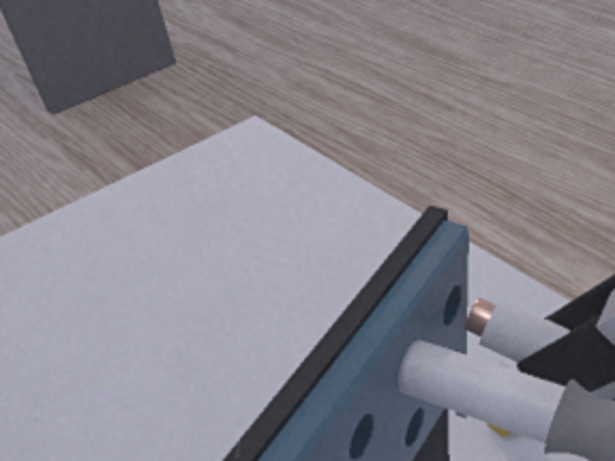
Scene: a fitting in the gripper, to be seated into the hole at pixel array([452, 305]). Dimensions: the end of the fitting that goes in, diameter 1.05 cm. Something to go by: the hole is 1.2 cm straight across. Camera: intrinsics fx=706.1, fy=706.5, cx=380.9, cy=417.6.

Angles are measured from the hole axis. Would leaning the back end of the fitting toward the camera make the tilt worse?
No
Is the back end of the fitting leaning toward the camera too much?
No
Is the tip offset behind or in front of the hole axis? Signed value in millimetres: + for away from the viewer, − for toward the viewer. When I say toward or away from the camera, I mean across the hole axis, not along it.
9.3
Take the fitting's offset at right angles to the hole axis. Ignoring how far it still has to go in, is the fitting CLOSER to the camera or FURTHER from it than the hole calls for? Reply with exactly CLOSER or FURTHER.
FURTHER
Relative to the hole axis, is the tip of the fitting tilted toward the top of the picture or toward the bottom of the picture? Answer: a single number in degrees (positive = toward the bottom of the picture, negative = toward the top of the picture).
-8
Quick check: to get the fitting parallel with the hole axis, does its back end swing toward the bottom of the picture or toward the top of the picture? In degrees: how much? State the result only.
8° up
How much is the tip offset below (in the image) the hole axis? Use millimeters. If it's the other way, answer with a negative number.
0.6
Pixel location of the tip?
(471, 313)
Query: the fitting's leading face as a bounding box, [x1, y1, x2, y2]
[463, 297, 478, 328]
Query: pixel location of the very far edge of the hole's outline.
(458, 307)
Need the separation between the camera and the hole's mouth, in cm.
20.7 cm
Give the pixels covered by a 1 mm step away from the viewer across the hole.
1.1
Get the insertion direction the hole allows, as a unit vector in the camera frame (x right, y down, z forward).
[-0.87, -0.33, 0.36]
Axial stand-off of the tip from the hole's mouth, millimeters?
3.2 mm
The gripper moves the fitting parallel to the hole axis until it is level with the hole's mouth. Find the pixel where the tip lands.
(461, 310)
